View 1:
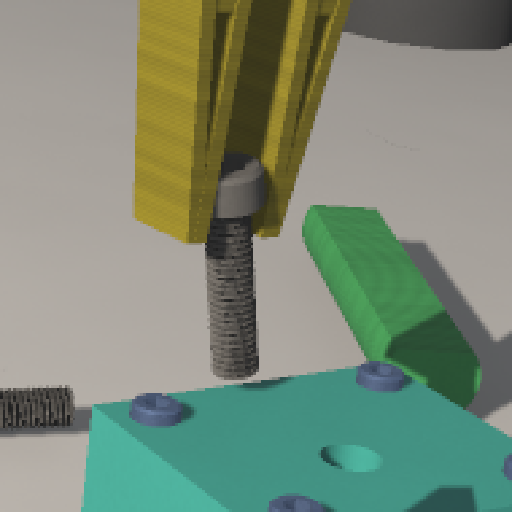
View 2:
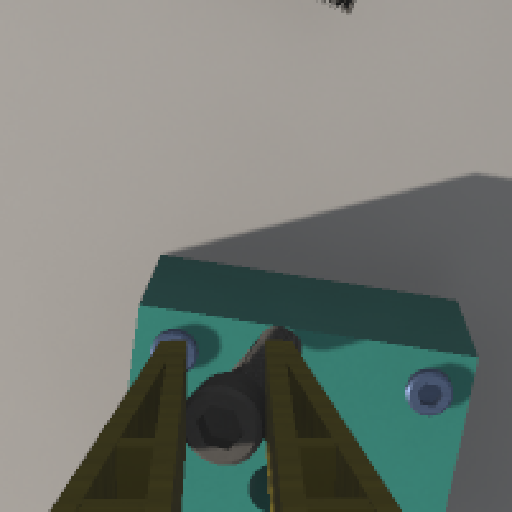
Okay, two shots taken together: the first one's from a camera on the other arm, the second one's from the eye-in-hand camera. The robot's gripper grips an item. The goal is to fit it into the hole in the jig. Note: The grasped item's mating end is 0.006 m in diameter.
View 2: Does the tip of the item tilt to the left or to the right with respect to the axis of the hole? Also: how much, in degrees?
right, 12°
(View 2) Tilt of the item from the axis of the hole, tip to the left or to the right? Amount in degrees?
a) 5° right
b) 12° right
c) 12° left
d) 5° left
b
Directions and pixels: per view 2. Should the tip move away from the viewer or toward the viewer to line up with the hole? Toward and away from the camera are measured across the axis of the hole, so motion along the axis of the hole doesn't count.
away
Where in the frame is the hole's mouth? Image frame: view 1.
(351, 457)
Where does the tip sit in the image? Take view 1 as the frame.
(235, 369)
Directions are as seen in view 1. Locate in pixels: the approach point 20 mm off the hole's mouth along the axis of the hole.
(374, 296)
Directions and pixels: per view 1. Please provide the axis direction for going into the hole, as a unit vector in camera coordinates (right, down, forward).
[-0.12, 0.96, 0.27]
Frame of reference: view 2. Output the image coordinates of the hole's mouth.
(275, 489)
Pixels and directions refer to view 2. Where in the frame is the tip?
(280, 347)
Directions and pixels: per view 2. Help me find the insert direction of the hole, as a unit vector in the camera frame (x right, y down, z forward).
[0.06, -0.30, 0.95]
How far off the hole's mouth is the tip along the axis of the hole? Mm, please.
2.9 mm
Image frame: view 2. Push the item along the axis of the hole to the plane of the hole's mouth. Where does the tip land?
(280, 339)
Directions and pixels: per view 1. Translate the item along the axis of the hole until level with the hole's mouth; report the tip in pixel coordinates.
(232, 391)
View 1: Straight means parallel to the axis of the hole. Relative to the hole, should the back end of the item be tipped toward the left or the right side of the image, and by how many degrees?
Toward the right side, 9 degrees
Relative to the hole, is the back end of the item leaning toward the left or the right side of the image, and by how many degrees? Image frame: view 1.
Toward the left side, 9 degrees
